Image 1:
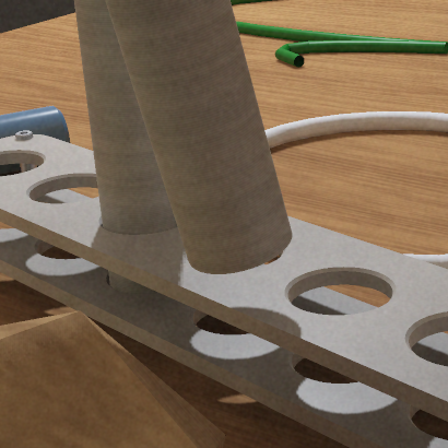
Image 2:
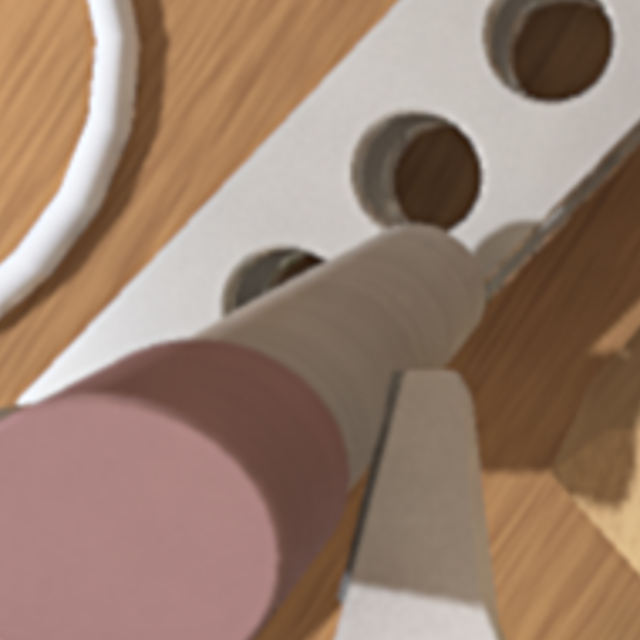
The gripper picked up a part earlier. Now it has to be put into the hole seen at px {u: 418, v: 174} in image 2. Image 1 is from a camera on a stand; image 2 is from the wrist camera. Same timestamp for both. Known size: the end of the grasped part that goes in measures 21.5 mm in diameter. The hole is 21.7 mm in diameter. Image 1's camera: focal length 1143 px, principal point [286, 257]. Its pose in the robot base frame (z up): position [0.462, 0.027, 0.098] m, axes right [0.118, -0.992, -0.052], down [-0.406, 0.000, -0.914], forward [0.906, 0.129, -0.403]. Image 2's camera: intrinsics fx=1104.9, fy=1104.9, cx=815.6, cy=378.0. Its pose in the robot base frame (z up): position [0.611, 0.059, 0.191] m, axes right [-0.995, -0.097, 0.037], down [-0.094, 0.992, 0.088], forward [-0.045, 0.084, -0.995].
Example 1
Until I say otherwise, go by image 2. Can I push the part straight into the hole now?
Not yet. Tilt the part's tail end 9° toward the top of the picture and 7° away from the viewer, pivoting on its tip. Shift the part 19.0 mm toward the top of the picture and 5.9 mm away from the viewer. Then push it straight in.
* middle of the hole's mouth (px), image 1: [340, 290]
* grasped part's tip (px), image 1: [240, 245]
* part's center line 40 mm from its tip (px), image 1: [185, 59]
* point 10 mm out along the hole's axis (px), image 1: [338, 245]
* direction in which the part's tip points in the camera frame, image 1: [0.23, 0.85, 0.47]
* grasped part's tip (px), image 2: [418, 289]
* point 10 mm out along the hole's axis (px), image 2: [398, 168]
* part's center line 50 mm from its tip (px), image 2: [326, 368]
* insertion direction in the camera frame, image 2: [-0.04, -0.09, 1.00]
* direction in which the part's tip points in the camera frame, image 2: [-0.13, -0.26, 0.96]
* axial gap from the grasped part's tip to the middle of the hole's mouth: 12.2 mm
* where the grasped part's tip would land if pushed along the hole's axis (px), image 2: [440, 289]
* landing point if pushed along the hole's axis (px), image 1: [244, 300]

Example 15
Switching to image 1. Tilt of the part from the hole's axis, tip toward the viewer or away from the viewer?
away
